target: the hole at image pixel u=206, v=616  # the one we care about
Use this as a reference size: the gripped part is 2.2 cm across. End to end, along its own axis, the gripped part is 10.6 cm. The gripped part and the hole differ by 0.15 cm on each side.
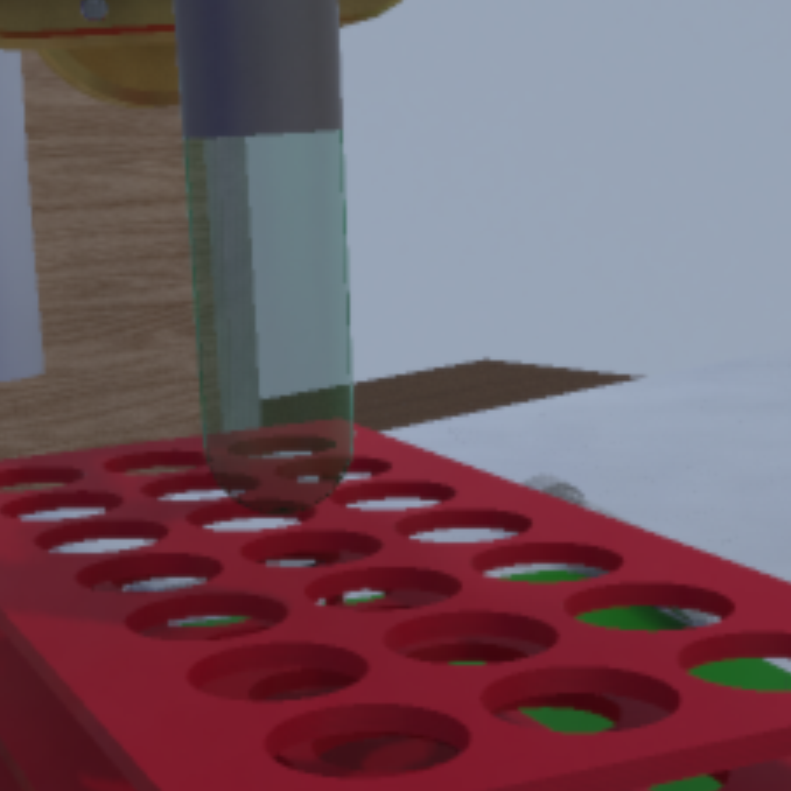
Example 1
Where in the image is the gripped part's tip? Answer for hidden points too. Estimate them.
(282, 511)
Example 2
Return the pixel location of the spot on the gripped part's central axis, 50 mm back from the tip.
(264, 157)
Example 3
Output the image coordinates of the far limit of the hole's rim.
(207, 593)
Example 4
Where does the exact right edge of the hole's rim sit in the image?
(288, 611)
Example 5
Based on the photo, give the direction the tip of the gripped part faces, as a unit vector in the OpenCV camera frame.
[0.05, 0.95, 0.31]
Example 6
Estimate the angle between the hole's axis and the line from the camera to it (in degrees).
73°
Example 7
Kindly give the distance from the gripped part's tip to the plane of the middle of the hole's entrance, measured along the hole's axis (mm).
16.5 mm
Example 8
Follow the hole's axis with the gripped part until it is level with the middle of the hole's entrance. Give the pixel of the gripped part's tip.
(288, 618)
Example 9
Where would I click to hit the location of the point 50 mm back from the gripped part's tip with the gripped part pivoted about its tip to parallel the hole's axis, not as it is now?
(264, 157)
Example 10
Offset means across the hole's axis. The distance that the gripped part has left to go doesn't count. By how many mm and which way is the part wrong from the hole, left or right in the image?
12.2 mm right
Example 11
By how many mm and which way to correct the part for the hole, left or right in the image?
12.2 mm left
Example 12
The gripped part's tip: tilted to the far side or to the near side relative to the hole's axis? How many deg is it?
0°
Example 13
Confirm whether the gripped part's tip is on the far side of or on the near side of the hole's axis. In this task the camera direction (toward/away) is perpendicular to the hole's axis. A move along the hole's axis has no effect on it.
near side
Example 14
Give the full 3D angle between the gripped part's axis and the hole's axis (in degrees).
0°
